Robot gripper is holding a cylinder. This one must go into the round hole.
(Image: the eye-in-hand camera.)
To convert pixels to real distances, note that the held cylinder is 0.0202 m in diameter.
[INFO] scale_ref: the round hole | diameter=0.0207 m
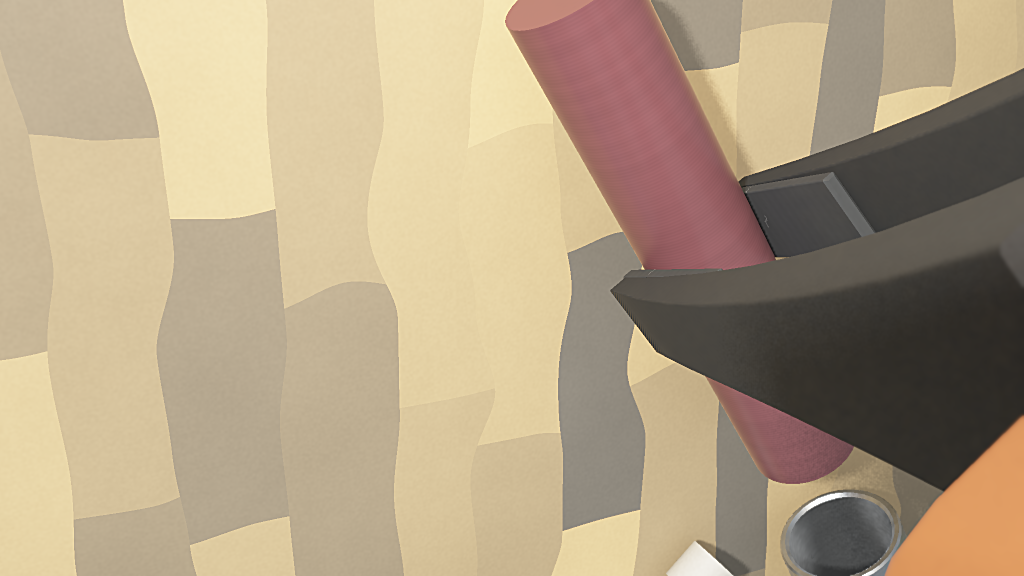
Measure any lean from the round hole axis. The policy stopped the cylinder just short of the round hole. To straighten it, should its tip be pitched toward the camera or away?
Its tip should be pitched toward the camera.
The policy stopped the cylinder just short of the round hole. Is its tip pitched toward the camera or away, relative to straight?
Its tip is pitched away from the camera.
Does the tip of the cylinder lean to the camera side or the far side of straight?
It leans to the far side, by 2°.
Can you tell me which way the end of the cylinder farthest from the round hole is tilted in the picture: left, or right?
Left
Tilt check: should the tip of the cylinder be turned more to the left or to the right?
left
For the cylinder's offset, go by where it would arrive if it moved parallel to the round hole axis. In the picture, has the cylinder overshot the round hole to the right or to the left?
It has overshot to the right.
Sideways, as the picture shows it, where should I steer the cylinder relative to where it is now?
Further left
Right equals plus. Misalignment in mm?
0.9 mm
